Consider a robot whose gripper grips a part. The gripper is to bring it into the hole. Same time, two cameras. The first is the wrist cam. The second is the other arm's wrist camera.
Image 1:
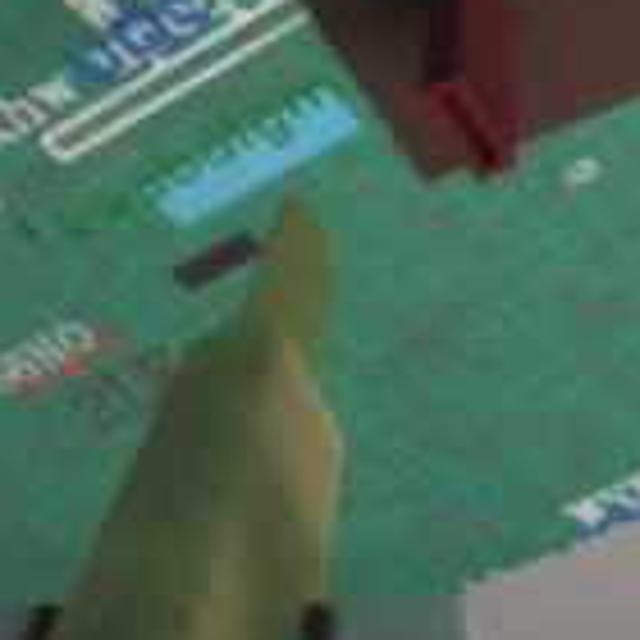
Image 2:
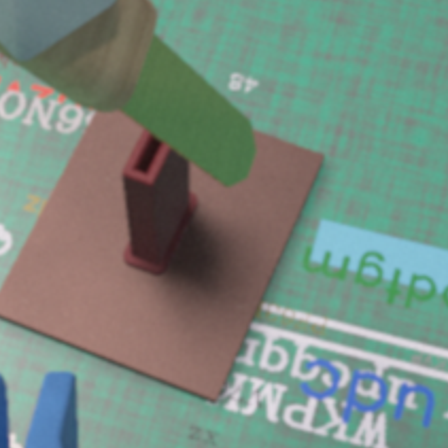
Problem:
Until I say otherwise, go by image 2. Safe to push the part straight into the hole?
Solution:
No. Tilt the part's tail end 22° right and 15° farther from the camera, pivoting on its tip. Move the part 21 mm left and 13 mm farther from the camera. Then guide it straight in.
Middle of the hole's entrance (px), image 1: (467, 131)
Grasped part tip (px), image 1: (315, 219)
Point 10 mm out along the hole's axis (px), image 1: (466, 173)
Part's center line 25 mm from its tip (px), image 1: (299, 274)
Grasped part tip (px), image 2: (251, 164)
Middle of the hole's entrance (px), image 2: (155, 141)
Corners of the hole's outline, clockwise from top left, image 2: (163, 111), (175, 115), (146, 172), (135, 168)
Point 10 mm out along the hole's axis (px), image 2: (153, 116)
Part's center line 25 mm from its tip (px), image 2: (207, 129)
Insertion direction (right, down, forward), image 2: [0.01, 0.38, 0.92]
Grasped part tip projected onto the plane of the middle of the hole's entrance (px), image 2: (248, 193)
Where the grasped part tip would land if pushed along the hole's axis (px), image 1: (324, 166)
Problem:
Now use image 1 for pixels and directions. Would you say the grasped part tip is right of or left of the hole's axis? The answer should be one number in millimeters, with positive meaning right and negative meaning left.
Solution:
-22
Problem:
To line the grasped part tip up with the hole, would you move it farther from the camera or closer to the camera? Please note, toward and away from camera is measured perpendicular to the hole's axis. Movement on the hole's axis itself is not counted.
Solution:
Closer
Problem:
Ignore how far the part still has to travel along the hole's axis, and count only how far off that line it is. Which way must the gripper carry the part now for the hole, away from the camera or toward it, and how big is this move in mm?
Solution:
Toward the camera, 10 mm.
